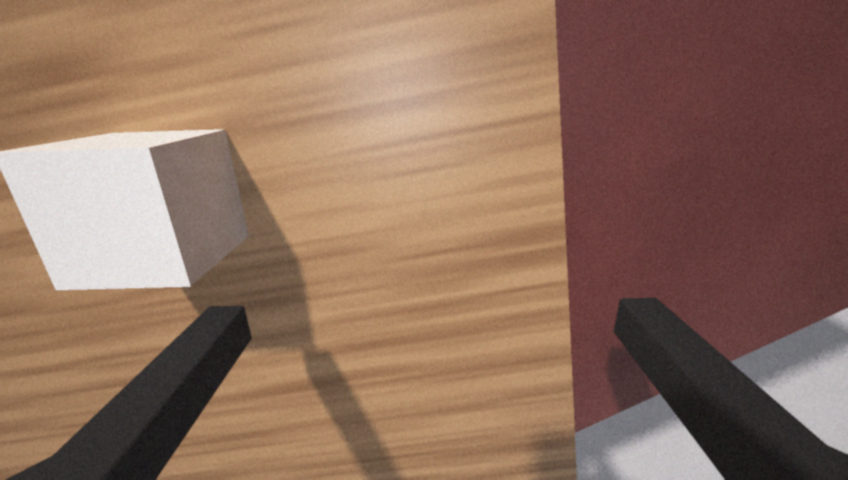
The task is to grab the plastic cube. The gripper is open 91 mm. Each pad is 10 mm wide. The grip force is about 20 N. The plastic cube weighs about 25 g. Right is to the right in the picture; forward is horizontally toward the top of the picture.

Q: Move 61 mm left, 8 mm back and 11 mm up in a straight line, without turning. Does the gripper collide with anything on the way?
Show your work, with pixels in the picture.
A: Path of the gripper's tip: [431, 319] to [166, 374]
Height above the table: 24 mm to 35 mm
Nothing is in the way.
Answer: No
